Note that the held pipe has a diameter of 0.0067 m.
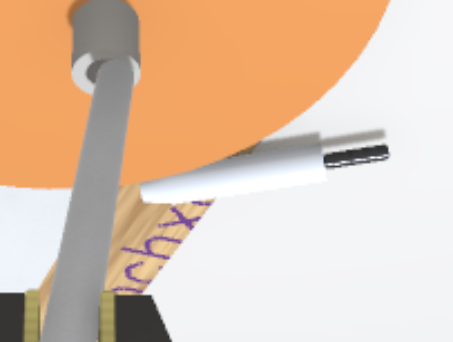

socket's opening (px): (106, 73)
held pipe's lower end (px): (115, 77)
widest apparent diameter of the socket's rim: 40 px
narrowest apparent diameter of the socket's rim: 27 px
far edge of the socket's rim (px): (106, 87)
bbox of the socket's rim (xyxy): [86, 60, 126, 87]
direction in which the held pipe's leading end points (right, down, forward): [0.08, -0.54, 0.84]
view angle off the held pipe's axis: 23°
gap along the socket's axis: 1.6 mm
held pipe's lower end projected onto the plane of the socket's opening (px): (115, 70)
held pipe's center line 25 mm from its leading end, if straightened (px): (117, 190)
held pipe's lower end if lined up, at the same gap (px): (106, 80)
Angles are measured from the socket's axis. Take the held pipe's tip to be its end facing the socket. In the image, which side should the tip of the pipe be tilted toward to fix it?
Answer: Left
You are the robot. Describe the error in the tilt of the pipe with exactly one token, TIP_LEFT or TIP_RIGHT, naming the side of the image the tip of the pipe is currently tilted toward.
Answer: TIP_RIGHT
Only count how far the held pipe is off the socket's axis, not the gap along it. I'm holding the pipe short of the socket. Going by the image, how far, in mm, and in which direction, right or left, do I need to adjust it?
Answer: 1.7 mm, left
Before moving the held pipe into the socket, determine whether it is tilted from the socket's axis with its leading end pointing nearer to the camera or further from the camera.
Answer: further
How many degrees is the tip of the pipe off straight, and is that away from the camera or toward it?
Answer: 26°, away from the camera
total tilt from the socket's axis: 26°
